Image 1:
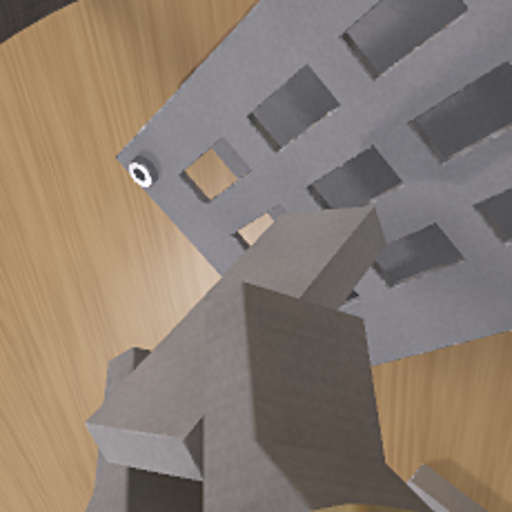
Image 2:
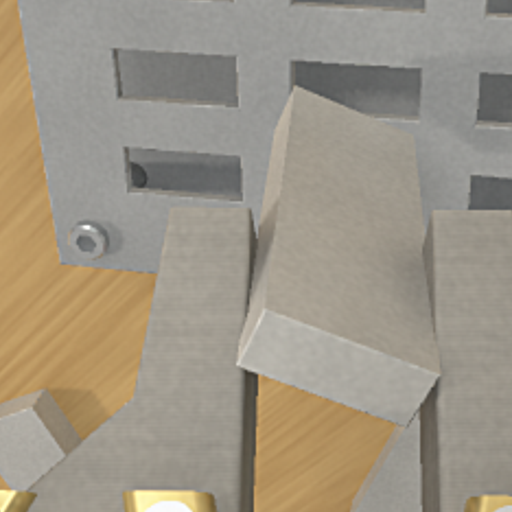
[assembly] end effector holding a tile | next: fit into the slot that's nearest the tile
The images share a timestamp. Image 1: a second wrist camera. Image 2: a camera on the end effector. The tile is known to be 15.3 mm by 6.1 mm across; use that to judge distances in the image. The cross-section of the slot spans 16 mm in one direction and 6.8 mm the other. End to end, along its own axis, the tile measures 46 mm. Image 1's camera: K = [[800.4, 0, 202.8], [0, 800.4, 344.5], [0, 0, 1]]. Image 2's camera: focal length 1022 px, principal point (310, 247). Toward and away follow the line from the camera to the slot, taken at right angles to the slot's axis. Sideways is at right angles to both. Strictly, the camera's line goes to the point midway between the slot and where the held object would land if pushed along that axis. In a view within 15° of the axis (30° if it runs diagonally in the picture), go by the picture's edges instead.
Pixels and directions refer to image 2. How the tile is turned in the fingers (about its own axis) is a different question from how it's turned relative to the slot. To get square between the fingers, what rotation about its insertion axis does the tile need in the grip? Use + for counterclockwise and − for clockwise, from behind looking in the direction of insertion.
23°
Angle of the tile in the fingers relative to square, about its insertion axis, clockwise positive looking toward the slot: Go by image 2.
+23°
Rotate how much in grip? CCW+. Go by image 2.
+23°
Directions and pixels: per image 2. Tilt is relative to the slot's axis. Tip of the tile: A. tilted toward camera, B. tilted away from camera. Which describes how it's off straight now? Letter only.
B
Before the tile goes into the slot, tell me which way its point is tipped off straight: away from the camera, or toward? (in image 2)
Away
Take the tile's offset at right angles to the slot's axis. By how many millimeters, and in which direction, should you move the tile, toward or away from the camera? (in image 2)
2 mm toward the camera
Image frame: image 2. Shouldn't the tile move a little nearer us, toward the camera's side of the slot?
Yes
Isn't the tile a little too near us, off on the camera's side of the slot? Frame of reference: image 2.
No
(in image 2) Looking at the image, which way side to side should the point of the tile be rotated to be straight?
Right
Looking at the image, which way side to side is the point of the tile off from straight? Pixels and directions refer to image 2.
Left
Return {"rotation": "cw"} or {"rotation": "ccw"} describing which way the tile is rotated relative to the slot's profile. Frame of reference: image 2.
{"rotation": "cw"}
